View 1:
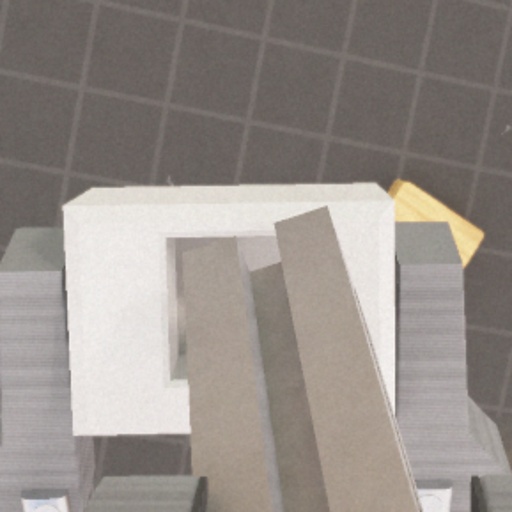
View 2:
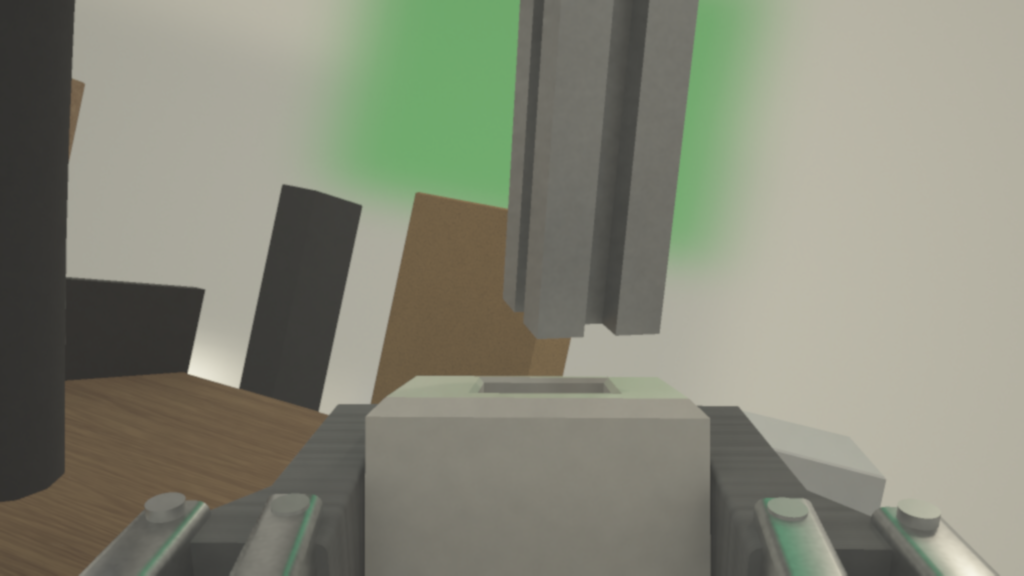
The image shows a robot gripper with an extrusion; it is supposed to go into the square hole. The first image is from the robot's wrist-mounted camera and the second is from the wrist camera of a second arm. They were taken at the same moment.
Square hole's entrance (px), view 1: [240, 309]
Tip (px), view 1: [278, 293]
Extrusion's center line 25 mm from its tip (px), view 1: [294, 384]
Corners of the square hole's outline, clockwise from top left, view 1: [164, 238], [311, 235], [313, 378], [169, 381]
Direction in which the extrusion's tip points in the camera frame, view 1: [-0.11, -0.44, 0.89]
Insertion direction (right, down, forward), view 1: [-0.04, -0.17, 0.98]
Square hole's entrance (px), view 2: [544, 384]
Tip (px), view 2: [577, 315]
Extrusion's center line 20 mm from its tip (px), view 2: [587, 194]
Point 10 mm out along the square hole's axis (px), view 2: [544, 321]
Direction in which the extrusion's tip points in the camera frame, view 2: [-0.06, 0.96, 0.28]
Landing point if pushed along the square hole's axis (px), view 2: [577, 382]
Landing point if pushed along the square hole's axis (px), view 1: [278, 282]
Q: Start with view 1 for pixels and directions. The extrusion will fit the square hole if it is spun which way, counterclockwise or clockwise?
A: clockwise
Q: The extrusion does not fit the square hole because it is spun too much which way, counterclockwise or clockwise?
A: counterclockwise
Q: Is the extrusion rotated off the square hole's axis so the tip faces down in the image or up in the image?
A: Up
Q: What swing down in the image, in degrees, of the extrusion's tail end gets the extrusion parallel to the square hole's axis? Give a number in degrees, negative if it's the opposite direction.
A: -17
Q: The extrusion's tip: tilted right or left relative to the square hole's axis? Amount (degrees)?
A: 4 deg left
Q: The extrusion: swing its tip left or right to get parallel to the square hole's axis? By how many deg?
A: 4 deg right
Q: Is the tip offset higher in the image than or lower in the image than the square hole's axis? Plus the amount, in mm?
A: 4 mm higher
